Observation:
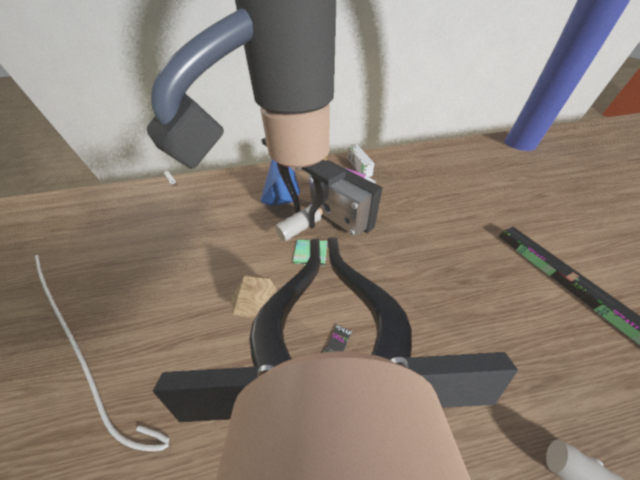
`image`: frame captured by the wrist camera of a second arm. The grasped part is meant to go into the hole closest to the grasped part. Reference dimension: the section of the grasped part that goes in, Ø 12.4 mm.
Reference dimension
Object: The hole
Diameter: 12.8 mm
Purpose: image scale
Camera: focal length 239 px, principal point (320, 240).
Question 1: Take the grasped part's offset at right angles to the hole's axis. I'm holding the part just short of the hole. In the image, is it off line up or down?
up
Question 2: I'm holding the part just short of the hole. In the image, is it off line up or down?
up
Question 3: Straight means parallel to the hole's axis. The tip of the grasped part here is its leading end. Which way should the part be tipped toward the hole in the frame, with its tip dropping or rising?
rising
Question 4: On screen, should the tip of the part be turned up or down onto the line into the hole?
up
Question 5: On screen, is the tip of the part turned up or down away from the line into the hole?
down
